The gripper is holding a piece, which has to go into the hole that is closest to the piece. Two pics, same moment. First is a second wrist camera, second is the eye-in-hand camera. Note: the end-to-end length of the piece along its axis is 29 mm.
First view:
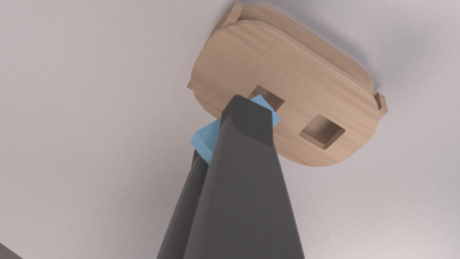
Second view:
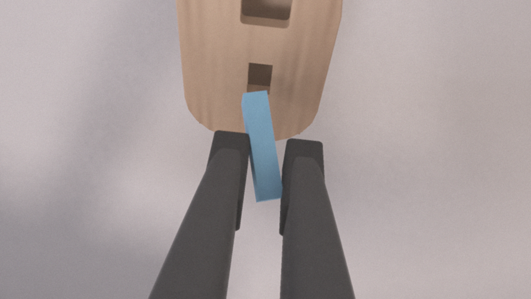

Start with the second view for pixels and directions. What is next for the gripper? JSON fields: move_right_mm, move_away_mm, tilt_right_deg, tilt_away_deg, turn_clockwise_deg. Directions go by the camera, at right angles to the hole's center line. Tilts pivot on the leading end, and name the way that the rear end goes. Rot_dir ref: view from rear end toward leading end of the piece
{"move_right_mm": 1.0, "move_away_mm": 0.4, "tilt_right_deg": -16, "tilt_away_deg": -30, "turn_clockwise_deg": 0}
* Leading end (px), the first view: (266, 111)
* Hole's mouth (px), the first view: (266, 99)
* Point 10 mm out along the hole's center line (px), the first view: (263, 115)
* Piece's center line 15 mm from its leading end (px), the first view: (236, 130)
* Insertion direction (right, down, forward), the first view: [0.19, -0.61, 0.77]
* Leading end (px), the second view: (253, 97)
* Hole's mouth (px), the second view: (259, 79)
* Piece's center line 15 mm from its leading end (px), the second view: (261, 149)
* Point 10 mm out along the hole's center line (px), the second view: (256, 103)
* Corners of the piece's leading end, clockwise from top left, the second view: (243, 93), (266, 90), (262, 101), (241, 104)
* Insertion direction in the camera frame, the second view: [0.07, -0.77, 0.63]
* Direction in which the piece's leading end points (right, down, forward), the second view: [-0.15, -0.98, 0.14]
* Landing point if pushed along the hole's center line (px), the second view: (256, 77)
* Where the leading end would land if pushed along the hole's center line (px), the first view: (268, 98)
